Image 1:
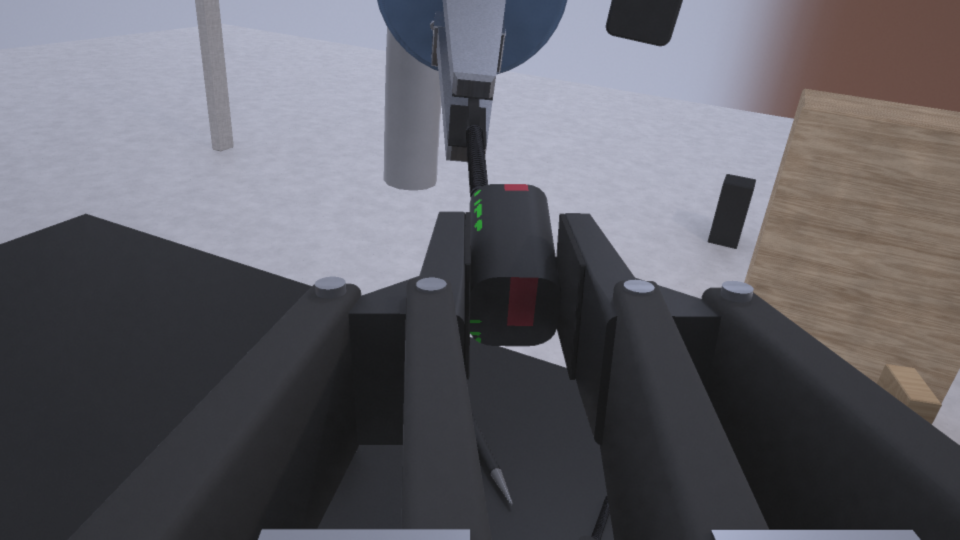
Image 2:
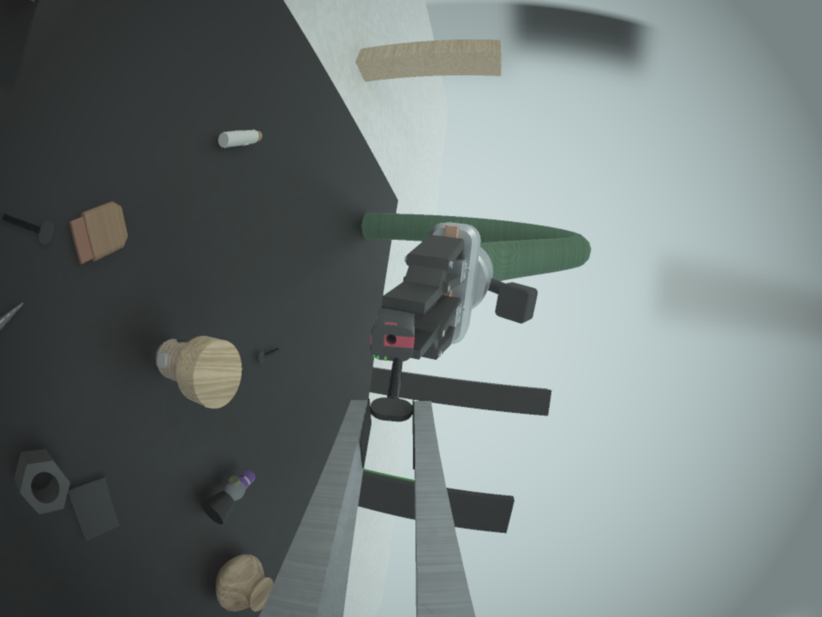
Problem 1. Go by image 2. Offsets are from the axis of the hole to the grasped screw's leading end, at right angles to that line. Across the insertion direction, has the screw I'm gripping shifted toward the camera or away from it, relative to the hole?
It has shifted away from the camera.

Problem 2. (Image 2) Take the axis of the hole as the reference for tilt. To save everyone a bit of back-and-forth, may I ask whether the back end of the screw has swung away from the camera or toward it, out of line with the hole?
Away

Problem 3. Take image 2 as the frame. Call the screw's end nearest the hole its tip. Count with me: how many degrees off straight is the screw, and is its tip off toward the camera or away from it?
2 degrees, toward the camera.

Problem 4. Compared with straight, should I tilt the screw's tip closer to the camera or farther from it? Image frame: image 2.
Farther from the camera.

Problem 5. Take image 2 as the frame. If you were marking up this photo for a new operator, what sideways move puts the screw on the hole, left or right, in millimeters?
Left, 4.4 mm
